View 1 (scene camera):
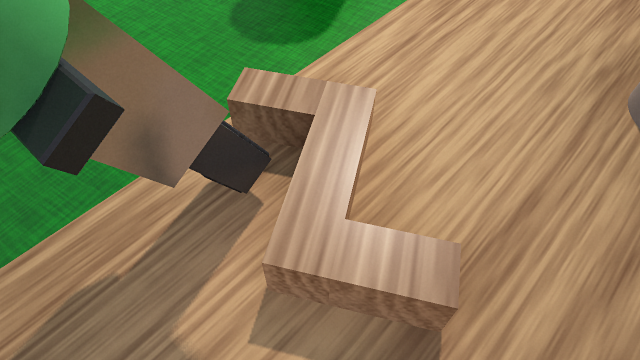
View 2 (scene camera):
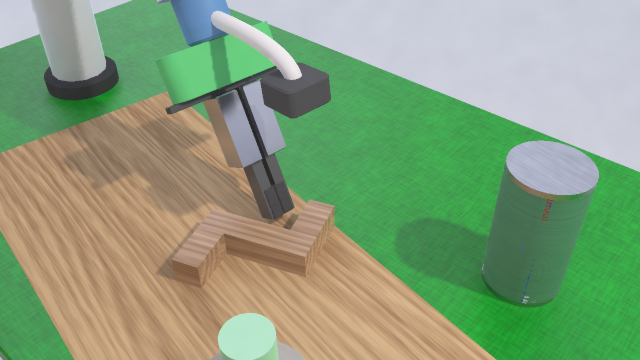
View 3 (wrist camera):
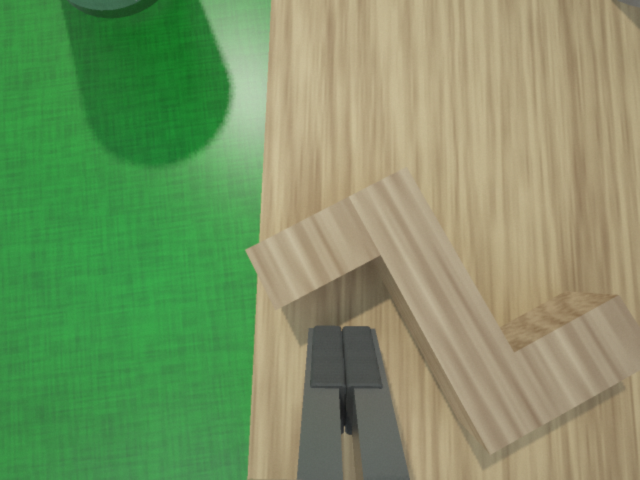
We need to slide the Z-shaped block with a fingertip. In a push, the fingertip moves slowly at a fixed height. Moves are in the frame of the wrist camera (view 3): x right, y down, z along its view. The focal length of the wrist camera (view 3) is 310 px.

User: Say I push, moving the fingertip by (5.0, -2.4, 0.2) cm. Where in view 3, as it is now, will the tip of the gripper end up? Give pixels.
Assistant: (463, 289)

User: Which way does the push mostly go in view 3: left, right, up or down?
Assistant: right

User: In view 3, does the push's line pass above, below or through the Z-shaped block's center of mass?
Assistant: Through it

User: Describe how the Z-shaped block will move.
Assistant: It slides along with almost no turn.

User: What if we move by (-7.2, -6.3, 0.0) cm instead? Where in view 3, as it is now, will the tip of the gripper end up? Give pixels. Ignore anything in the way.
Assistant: (164, 193)
